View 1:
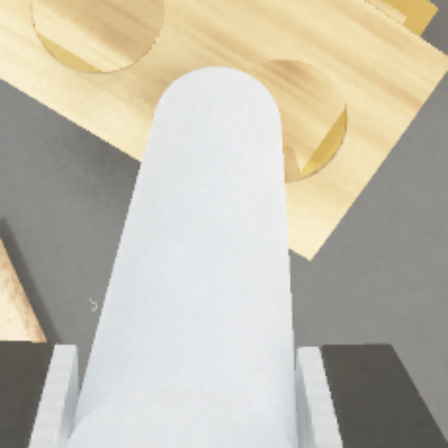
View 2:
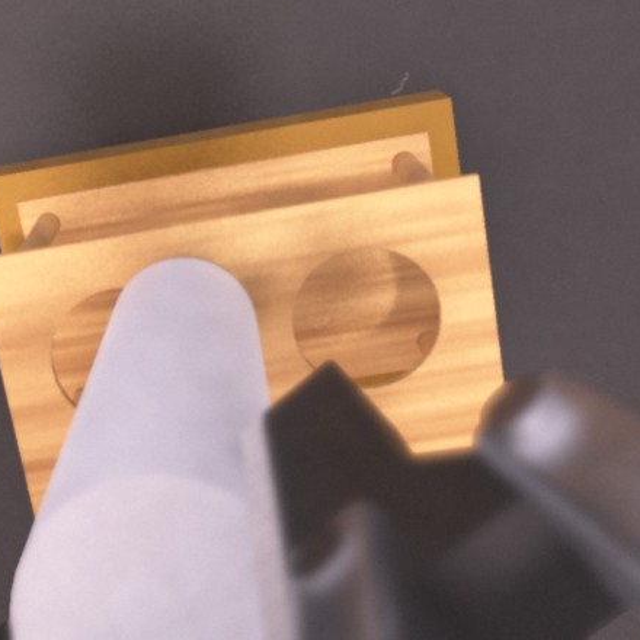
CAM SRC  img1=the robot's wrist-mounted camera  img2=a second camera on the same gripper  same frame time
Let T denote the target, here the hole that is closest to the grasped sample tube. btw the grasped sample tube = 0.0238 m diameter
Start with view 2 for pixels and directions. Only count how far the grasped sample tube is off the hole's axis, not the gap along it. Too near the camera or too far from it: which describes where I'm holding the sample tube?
Too near the camera.
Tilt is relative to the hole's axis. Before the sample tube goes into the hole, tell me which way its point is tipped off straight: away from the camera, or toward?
Away
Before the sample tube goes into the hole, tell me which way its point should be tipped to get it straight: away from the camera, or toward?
Toward
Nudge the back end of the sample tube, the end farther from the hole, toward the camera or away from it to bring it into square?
Away from it
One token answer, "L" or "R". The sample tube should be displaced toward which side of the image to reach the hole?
L
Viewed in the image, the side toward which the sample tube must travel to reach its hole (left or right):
Left
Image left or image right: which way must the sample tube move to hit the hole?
Image left
